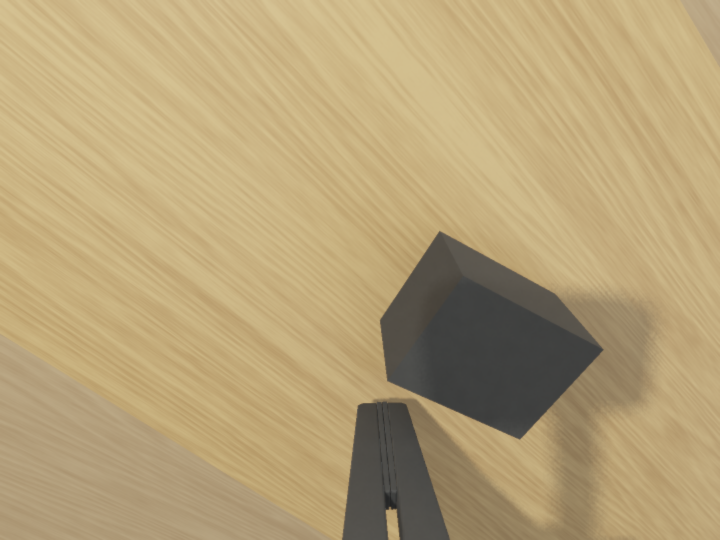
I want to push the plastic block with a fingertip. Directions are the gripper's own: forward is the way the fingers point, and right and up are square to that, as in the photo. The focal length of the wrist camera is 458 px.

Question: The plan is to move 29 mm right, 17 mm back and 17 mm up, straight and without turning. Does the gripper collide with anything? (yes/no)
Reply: yes

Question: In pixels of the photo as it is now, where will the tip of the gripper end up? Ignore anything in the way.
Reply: (484, 404)

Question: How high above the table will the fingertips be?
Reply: 30 mm
